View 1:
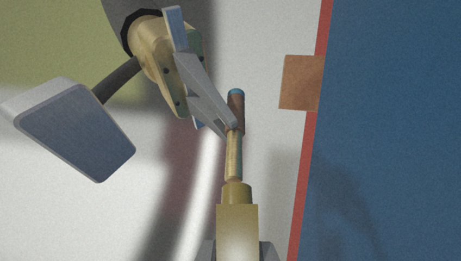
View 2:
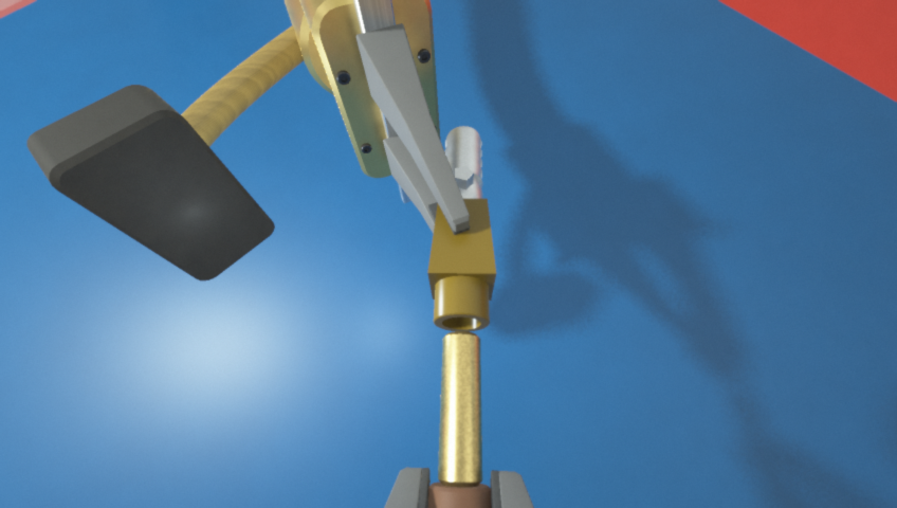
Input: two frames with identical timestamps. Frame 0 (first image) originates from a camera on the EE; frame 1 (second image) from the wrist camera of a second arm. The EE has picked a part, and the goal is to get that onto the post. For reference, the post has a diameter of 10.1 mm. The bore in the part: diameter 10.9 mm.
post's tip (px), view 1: [233, 181]
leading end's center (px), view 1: [236, 188]
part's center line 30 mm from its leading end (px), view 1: [237, 258]
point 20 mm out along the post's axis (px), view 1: [232, 221]
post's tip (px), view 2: [461, 335]
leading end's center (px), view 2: [461, 323]
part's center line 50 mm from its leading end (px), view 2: [462, 186]
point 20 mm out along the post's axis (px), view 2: [462, 268]
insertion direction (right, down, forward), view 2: [-0.03, 0.88, -0.47]
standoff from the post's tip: 3.7 mm
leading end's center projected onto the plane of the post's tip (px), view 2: [461, 337]
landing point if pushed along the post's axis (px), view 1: [236, 181]

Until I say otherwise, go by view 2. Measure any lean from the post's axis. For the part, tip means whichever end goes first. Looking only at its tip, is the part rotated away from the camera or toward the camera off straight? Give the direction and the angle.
Toward the camera, 1.7°

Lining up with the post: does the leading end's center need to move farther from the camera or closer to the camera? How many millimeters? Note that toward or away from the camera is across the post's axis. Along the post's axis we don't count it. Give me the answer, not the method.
closer, 1.8 mm

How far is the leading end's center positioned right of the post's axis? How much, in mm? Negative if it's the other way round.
-0.2
